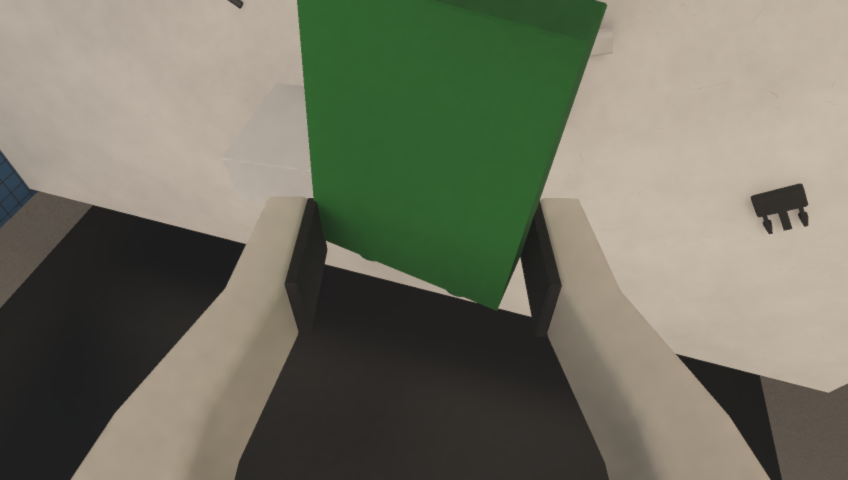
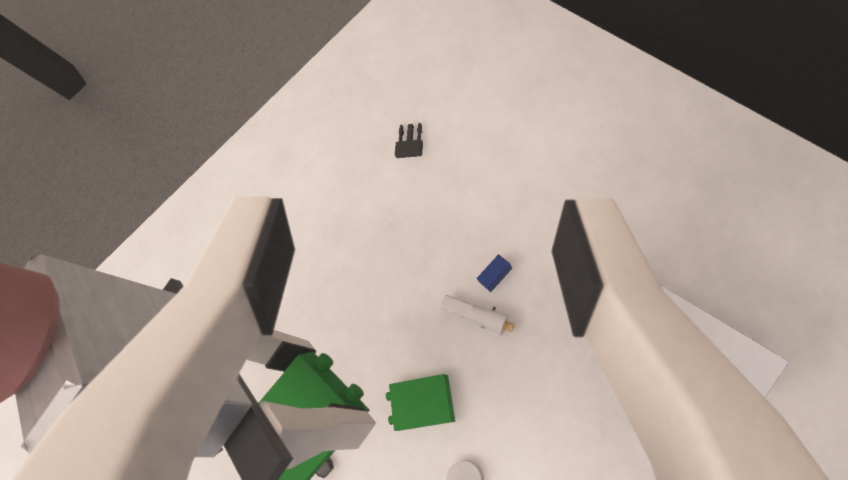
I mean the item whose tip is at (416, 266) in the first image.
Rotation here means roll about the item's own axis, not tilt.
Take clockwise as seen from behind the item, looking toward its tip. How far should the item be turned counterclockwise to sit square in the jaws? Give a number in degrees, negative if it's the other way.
24

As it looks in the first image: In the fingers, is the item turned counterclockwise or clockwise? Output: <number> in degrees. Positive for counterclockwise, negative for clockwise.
-24

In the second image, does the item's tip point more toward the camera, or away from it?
toward
